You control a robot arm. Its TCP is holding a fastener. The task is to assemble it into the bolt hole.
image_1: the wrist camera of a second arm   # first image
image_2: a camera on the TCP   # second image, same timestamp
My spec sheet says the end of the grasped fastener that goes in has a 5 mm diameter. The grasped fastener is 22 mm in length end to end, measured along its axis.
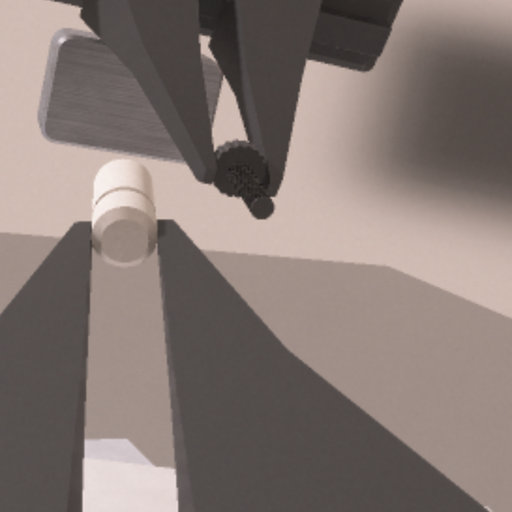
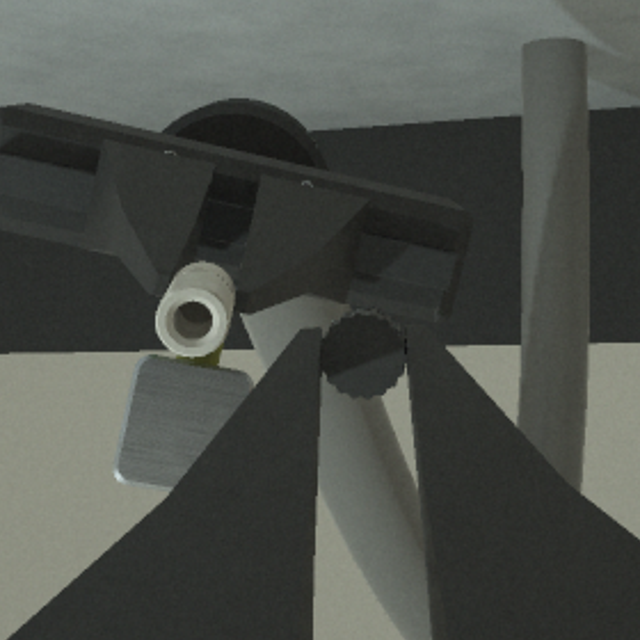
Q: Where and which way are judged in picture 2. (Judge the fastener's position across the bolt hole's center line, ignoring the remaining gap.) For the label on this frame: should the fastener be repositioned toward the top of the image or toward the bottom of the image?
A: Top

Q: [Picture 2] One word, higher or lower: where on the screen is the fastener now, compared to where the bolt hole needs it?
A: lower

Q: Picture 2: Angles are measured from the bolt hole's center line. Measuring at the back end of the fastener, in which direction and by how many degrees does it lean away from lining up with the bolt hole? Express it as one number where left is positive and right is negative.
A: +8°

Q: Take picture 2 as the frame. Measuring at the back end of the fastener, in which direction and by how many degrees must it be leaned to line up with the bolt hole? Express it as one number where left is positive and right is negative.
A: -8°

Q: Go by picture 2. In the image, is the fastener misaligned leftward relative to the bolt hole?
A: No
